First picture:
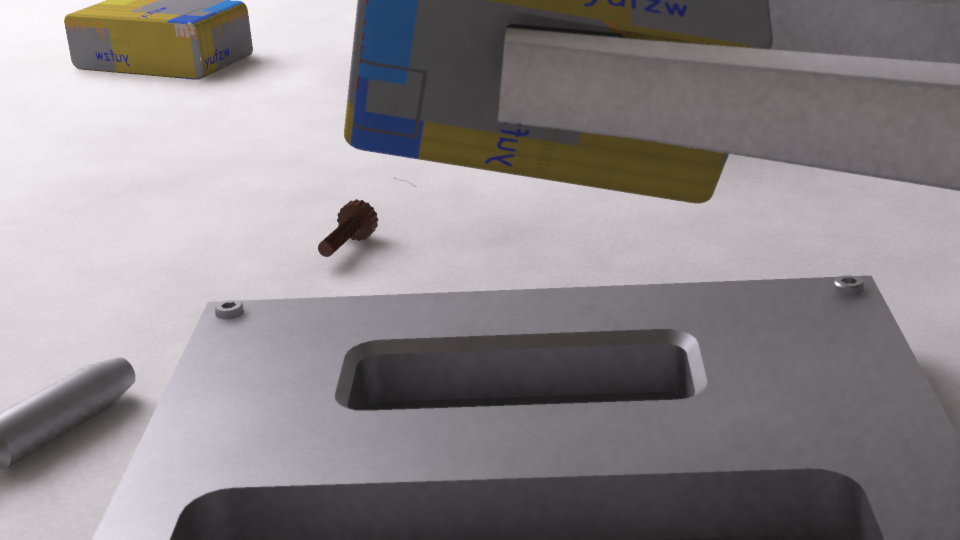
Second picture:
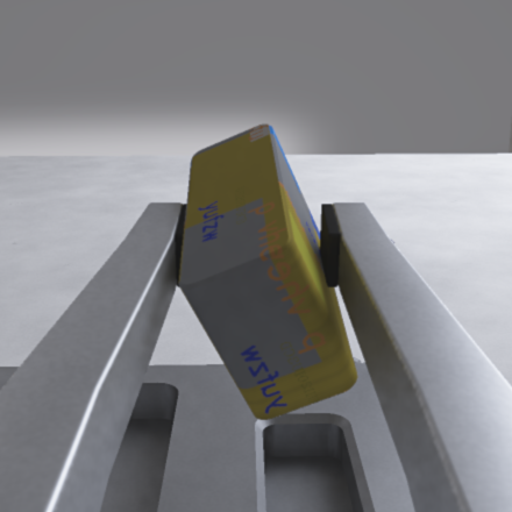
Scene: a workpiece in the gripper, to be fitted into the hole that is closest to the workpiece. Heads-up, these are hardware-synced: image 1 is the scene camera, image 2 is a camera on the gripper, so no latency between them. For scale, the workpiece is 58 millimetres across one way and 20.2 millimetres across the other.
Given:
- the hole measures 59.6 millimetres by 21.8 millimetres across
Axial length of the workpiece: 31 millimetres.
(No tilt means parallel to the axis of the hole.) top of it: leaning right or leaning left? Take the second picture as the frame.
left

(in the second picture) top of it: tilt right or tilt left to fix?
right

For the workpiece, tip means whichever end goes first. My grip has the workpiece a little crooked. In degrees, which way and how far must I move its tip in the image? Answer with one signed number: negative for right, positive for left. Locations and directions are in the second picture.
22.1°

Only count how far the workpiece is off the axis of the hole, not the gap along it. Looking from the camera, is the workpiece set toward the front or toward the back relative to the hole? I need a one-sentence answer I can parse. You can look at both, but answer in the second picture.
It is set toward the front.

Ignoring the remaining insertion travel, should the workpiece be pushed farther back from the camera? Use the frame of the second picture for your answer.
Yes.

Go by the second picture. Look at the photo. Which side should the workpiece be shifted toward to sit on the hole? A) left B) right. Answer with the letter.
B

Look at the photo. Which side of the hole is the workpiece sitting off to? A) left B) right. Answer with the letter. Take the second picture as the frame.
A

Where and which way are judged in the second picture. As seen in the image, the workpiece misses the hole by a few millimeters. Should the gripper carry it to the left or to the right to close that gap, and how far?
To the right, 4.9 mm

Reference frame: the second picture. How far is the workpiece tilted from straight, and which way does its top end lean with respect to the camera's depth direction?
15.7 degrees, top end toward the camera
